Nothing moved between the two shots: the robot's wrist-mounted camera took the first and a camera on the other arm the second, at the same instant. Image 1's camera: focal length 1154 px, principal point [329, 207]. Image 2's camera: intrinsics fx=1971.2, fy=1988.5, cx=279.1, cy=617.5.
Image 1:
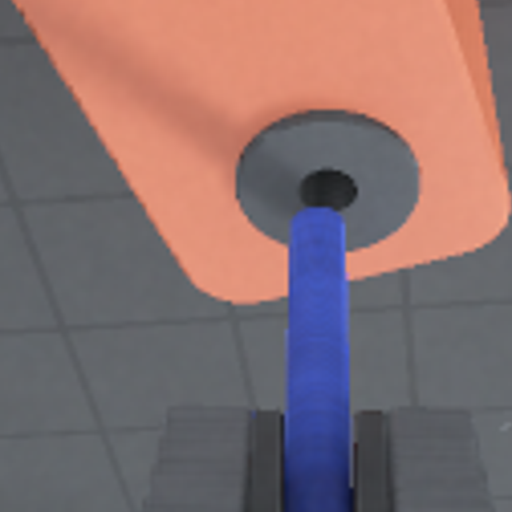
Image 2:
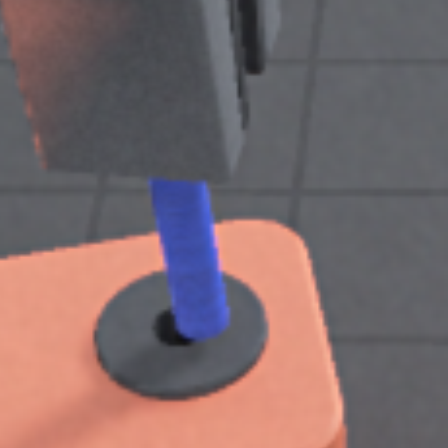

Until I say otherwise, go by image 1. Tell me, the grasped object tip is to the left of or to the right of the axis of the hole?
left
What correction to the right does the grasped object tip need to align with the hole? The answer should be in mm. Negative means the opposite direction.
1
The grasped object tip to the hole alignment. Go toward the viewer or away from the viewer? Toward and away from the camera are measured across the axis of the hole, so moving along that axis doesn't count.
toward
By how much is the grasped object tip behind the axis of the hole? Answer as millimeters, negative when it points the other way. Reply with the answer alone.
3
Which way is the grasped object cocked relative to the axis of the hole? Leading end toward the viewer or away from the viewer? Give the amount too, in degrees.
away, 2°
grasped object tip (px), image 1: [317, 225]
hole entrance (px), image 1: [327, 191]
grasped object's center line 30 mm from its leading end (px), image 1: [318, 483]
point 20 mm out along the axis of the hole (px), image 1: [327, 350]
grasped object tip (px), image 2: [202, 322]
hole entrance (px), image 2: [180, 325]
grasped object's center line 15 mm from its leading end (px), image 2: [182, 209]
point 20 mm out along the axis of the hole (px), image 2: [155, 176]
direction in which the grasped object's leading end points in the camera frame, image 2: [0.10, 0.60, 0.80]
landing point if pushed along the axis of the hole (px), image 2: [204, 335]
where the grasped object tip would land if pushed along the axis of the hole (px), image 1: [317, 212]
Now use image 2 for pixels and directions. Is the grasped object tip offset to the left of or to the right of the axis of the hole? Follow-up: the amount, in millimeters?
right, 2 mm
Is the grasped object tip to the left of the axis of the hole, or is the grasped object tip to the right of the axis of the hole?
right
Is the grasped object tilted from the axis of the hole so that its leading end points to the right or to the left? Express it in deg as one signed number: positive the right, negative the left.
1
